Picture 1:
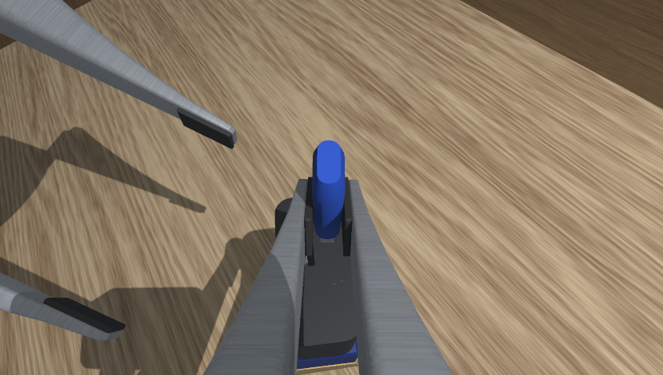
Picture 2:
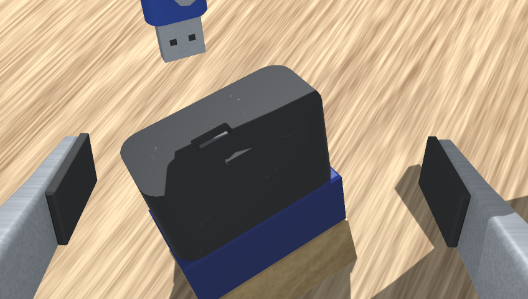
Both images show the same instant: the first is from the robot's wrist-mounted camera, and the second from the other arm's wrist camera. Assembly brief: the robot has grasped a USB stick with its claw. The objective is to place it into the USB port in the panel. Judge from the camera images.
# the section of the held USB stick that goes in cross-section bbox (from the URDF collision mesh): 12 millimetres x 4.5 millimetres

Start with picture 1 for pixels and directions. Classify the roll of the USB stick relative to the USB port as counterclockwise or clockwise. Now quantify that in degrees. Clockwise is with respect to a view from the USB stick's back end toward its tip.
clockwise, 7°
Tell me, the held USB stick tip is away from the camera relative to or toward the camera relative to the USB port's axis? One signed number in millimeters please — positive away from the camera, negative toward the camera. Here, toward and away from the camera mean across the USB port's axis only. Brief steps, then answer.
Picture 1: tip at [327, 226], USB port at [307, 251]
Picture 2: tip at [183, 54], USB port at [211, 136]
Let g be the gap along the axis, d the offset away from picture 1's camera, and s the offset to the right in picture 1
s ≈ 7.9 mm
In picture 1 it looks 8.0 mm out along the axis: 0.39 g + 0.92 d - 0.06 s = 8.0
In picture 2 it looks 24.4 mm out along the axis: 0.74 g - 0.12 d + 0.66 s = 24.4
Solving: g = 25.7 mm, d = -1.7 mm
=> -1.7
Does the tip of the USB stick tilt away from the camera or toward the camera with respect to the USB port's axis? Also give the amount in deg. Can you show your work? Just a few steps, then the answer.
If it were straight, the USB stick would be seen about 26° from end-on
It's seen about 18° from end-on
Its back end leans 26 - 18 = 8° toward the camera, so its tip points away from the camera
=> away, 8°
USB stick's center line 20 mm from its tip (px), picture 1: [327, 205]
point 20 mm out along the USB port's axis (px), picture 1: [305, 230]
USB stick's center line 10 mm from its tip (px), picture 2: [177, 22]
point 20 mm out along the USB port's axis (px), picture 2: [194, 85]
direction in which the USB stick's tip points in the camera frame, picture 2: [0.05, 0.73, 0.68]
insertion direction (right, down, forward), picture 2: [0.17, 0.69, 0.71]
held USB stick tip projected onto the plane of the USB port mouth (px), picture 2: [206, 120]
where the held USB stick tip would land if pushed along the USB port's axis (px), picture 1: [326, 254]
